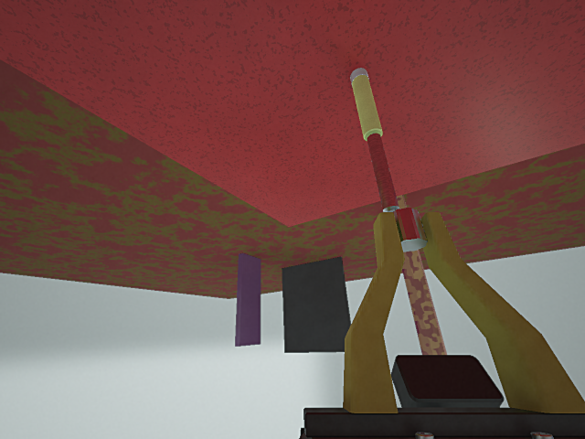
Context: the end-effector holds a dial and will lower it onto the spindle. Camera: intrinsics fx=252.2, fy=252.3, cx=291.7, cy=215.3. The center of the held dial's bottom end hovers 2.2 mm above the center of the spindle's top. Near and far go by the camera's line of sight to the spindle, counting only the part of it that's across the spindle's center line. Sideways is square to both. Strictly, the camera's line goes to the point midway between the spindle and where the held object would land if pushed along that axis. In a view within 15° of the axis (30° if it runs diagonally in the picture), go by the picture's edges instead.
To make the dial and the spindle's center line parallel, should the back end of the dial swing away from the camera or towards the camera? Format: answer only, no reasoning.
Away
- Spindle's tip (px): (391, 212)
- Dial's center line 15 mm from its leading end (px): (409, 242)
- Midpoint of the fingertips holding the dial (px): (405, 219)
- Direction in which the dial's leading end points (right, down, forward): [0.00, -0.85, 0.53]
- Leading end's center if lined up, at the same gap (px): (392, 216)
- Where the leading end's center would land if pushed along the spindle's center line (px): (401, 211)
